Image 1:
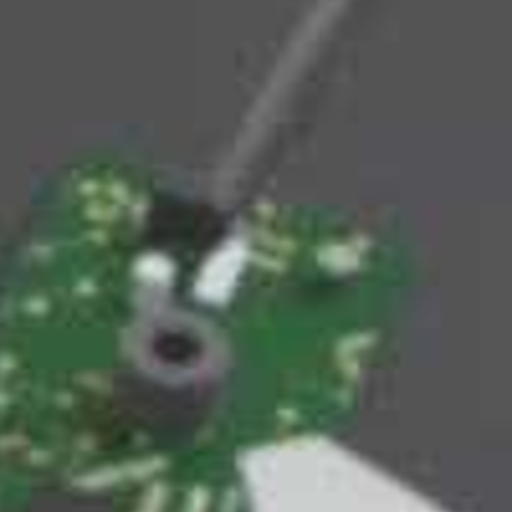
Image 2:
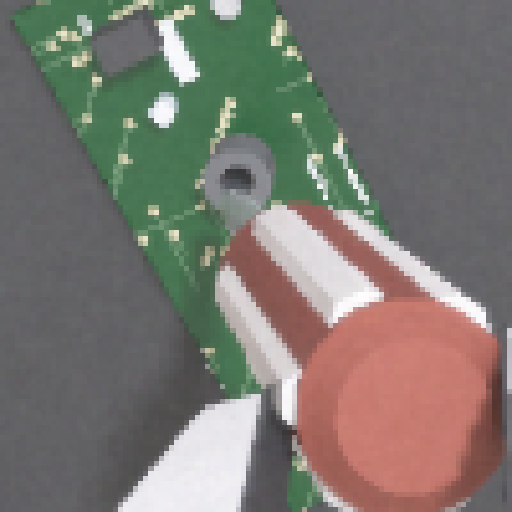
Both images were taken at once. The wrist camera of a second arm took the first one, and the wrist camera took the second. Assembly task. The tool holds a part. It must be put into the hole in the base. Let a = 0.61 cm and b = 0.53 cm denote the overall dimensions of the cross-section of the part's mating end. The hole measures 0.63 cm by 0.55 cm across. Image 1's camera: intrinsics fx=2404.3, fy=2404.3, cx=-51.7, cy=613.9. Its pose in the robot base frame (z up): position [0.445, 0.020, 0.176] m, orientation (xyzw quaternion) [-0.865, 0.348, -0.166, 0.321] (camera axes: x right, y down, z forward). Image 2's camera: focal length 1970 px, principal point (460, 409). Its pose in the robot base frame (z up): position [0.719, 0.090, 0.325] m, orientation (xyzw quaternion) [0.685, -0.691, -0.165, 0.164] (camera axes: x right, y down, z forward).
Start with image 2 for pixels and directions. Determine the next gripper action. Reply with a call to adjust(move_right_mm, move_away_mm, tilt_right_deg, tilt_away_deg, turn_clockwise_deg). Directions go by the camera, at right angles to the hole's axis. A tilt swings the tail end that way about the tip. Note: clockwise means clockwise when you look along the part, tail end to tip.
adjust(-0.7, 3.3, -7, 17, -8)
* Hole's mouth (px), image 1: (175, 345)
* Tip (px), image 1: (232, 198)
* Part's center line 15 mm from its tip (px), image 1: (305, 79)
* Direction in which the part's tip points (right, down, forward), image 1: [-0.38, 0.64, 0.67]
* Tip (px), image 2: (234, 207)
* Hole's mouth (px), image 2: (237, 183)
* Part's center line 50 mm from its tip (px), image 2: (272, 250)
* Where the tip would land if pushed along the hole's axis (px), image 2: (246, 166)
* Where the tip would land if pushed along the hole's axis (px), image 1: (205, 341)
